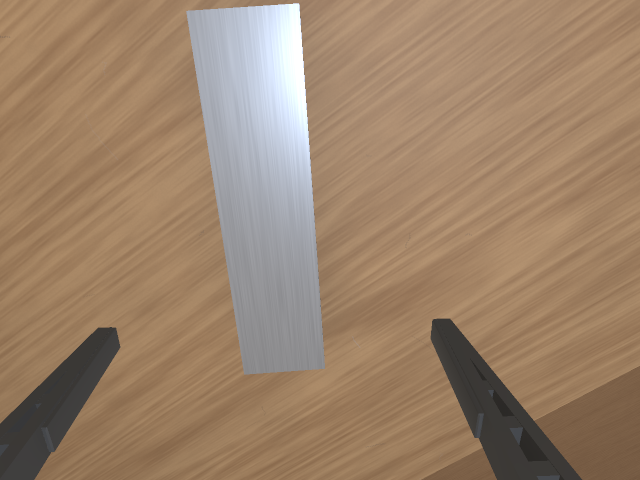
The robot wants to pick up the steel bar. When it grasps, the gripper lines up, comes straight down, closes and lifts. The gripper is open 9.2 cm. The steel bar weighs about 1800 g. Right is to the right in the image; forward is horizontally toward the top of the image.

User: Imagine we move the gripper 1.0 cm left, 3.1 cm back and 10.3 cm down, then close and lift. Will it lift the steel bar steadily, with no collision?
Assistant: No.

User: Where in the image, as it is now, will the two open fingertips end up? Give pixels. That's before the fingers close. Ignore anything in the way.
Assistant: (184, 271) and (356, 267)

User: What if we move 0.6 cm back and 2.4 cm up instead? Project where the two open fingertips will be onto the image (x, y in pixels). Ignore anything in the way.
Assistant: (84, 415) and (454, 403)

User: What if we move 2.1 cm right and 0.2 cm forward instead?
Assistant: (190, 331) and (501, 322)
